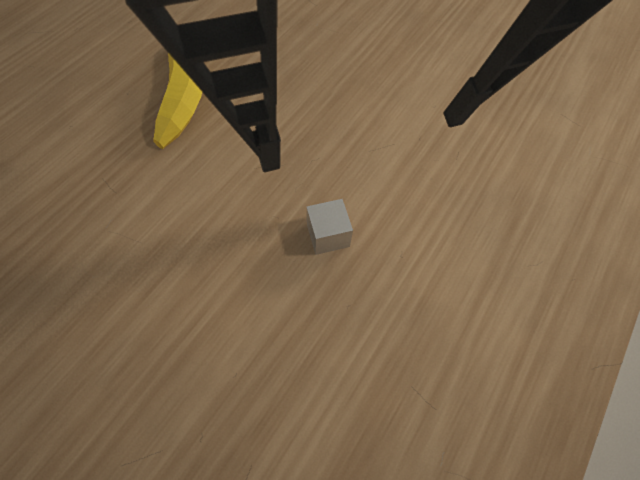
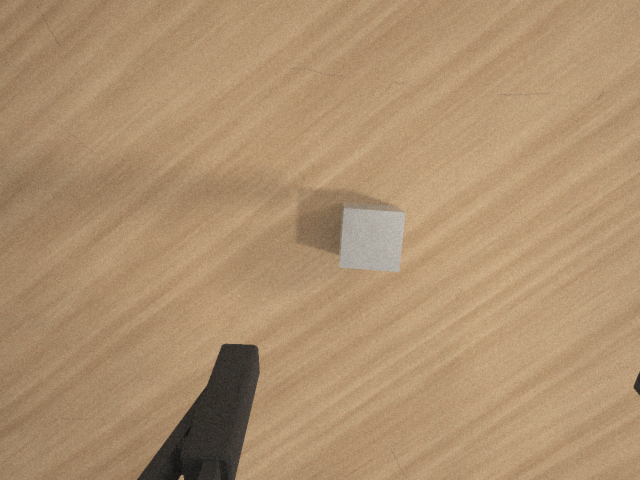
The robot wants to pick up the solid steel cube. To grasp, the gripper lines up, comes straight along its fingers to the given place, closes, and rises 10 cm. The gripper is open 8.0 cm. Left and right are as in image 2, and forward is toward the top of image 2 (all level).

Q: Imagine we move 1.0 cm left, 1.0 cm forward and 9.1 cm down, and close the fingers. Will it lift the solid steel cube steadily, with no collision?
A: Yes

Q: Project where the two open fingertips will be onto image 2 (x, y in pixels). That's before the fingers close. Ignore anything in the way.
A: (271, 239) and (465, 244)

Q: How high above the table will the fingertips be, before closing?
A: 2.0 cm

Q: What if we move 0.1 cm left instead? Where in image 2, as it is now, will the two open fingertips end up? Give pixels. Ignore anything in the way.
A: (253, 360) and (631, 373)
